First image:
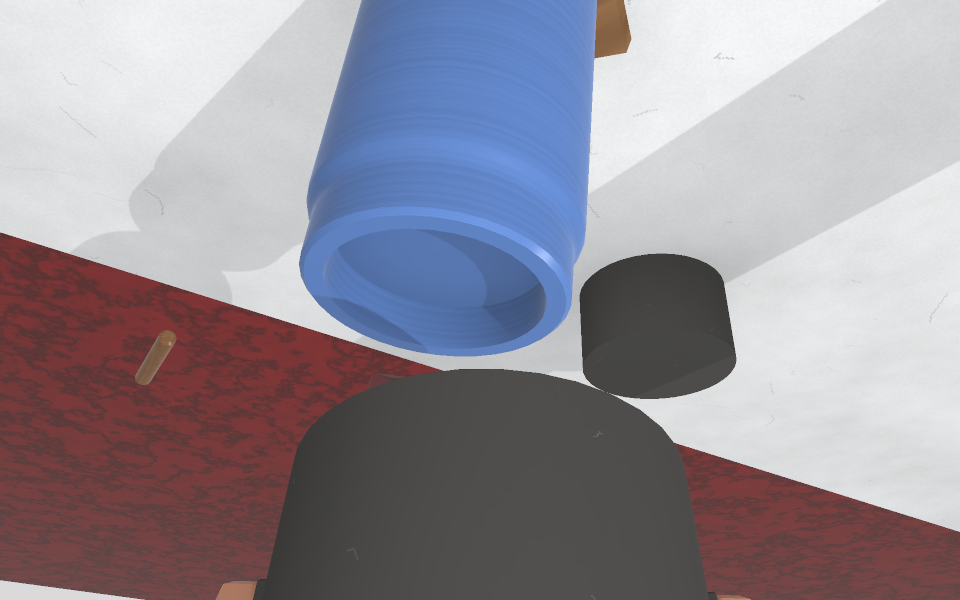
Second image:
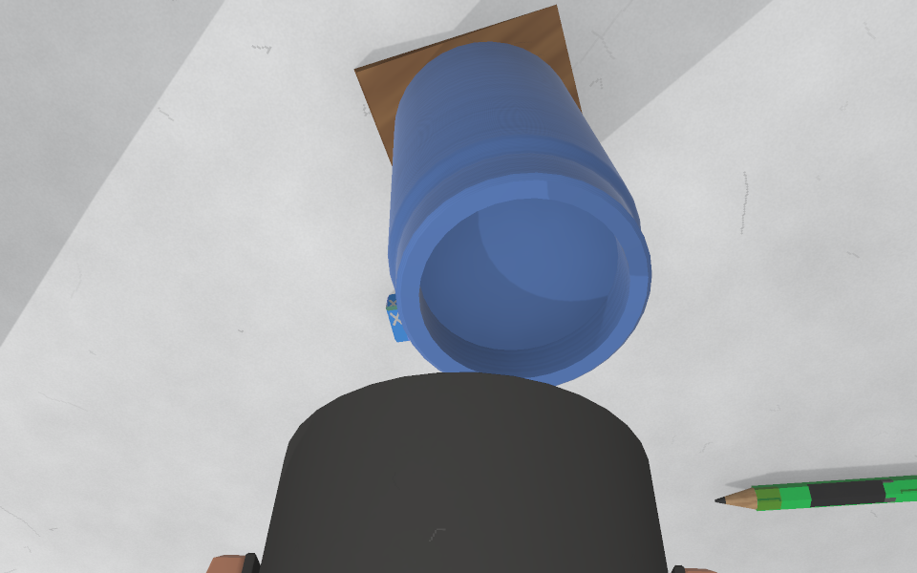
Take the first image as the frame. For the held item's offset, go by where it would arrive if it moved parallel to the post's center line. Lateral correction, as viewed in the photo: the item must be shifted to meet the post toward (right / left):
Left
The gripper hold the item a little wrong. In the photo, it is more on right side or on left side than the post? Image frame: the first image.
Right side
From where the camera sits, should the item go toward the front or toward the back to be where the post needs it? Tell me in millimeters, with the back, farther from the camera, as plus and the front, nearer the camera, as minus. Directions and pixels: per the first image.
+10.7 mm
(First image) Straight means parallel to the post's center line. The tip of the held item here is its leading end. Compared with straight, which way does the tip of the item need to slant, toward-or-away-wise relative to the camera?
Toward the camera
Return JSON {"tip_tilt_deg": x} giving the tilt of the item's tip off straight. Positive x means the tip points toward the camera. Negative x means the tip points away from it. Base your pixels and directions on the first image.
{"tip_tilt_deg": -14.1}
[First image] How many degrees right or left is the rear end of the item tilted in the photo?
3.4° right.
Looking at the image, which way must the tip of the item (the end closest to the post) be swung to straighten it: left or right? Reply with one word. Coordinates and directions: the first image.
right
